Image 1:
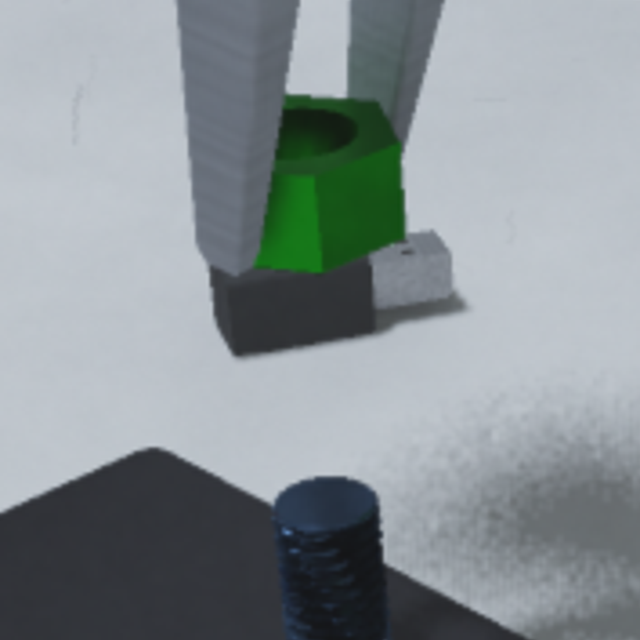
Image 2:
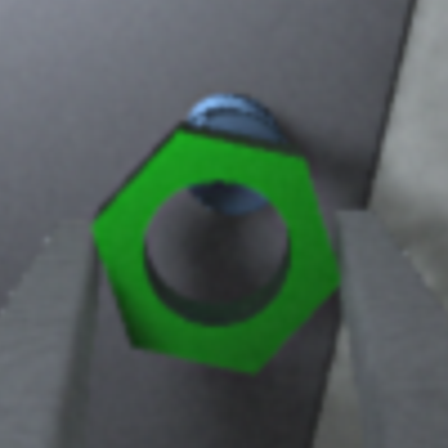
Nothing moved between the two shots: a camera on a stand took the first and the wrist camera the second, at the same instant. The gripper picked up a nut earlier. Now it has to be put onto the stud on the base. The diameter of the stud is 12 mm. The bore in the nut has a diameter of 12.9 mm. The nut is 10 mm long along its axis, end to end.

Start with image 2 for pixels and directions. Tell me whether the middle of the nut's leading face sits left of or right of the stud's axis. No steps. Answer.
Left

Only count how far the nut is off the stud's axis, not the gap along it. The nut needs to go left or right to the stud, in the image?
Right

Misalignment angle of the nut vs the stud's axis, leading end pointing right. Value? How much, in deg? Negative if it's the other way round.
0

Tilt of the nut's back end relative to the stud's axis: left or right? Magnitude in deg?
0 degrees

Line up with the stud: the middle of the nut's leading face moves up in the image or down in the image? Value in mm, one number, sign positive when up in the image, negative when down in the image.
2.2
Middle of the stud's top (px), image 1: (325, 500)
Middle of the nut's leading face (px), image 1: (302, 230)
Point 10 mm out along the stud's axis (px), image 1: (316, 417)
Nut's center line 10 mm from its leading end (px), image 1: (293, 135)
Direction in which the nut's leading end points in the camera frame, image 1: [0.02, 0.81, 0.59]
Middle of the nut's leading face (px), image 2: (216, 234)
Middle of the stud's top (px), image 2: (234, 163)
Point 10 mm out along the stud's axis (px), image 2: (235, 175)
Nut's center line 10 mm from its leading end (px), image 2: (217, 253)
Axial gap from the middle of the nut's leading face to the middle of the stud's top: 32.6 mm
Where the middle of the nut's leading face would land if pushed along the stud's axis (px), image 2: (215, 184)
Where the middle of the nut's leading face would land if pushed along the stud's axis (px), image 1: (330, 514)
